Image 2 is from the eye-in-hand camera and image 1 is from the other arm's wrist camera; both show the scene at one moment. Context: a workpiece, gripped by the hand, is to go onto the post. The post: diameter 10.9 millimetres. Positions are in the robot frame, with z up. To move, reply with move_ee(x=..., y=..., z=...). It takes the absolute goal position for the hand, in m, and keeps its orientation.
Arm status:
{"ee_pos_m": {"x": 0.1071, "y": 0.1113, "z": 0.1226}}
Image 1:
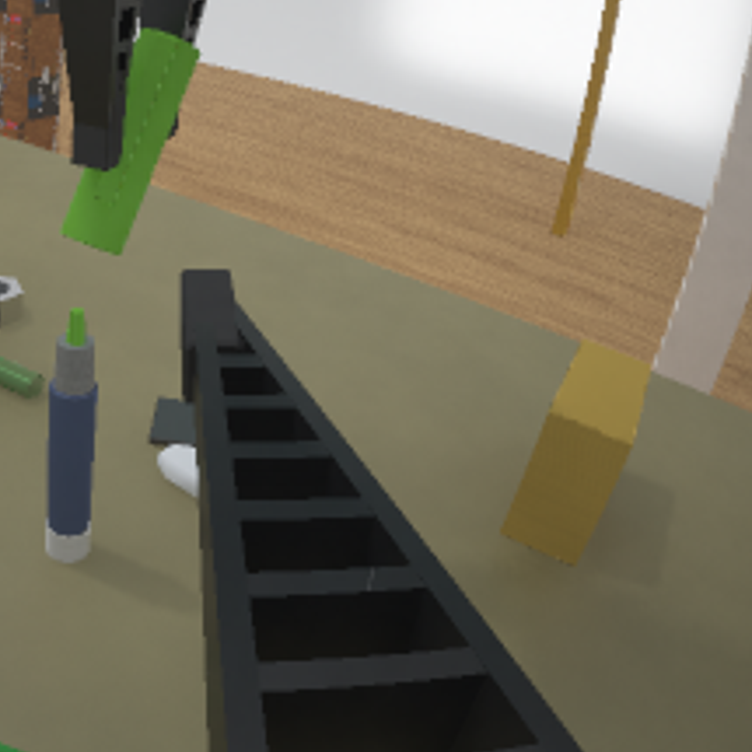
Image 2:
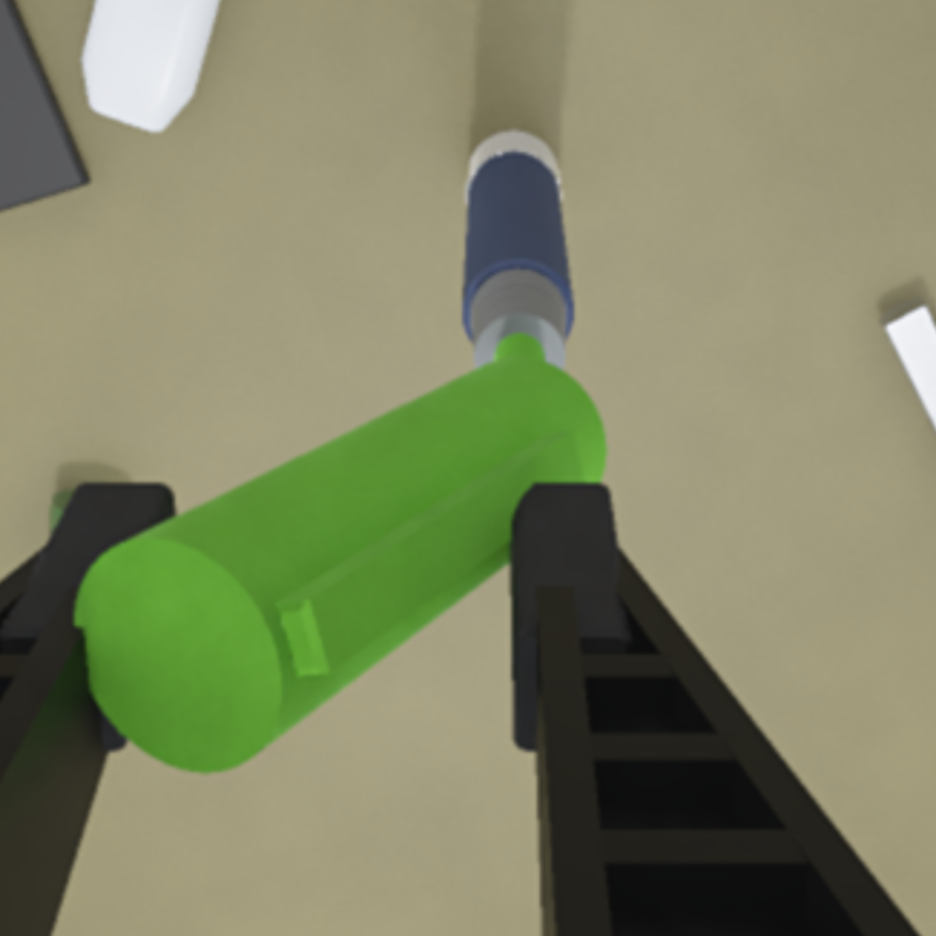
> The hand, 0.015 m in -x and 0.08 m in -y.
move_ee(x=0.0921, y=0.0313, z=0.1226)
